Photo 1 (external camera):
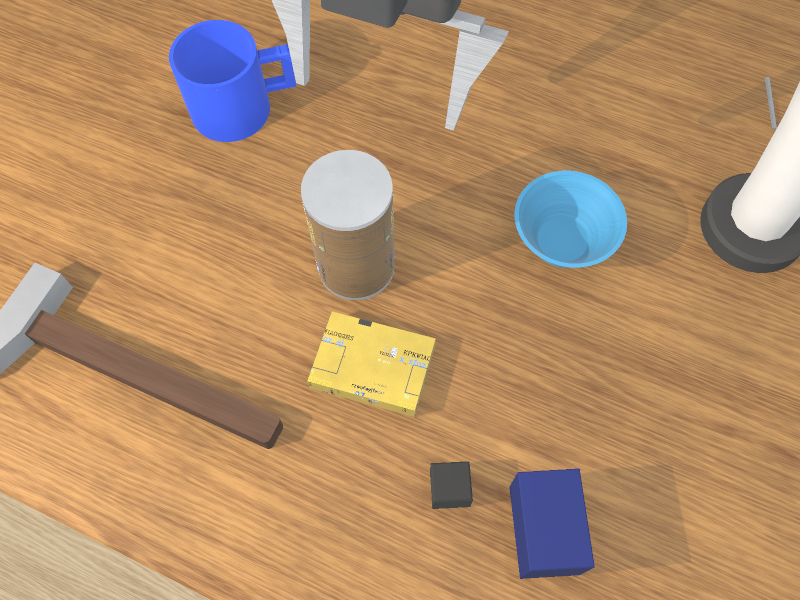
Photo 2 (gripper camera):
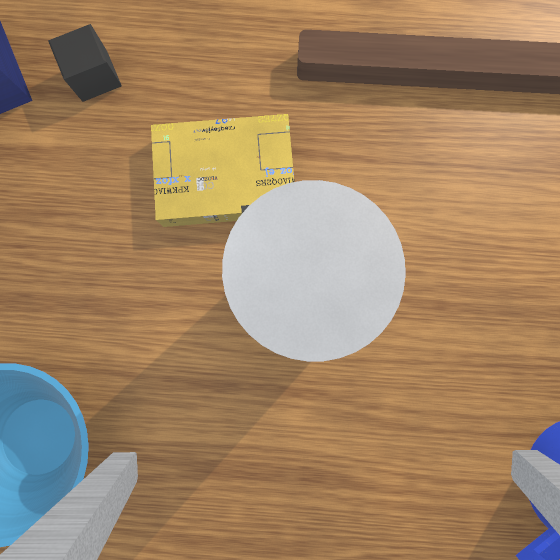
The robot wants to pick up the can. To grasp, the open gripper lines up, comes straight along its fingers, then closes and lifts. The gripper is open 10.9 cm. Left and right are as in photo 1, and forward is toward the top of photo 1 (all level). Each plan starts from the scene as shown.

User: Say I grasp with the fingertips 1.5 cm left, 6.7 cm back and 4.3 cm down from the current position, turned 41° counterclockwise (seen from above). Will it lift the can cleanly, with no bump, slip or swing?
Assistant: Yes.

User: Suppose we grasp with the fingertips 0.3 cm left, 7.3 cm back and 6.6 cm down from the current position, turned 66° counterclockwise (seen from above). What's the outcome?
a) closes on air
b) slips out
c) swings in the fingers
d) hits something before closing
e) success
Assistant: e

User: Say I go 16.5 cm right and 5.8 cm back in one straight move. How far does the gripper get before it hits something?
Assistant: All the way

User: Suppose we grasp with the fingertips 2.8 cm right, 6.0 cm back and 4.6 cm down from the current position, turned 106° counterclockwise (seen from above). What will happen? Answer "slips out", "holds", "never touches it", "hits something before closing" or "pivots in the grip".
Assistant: never touches it

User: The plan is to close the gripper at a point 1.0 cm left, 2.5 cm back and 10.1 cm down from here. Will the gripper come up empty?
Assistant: Yes.

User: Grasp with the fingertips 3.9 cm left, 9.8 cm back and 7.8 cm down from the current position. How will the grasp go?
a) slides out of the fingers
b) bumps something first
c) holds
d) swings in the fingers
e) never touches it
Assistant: a
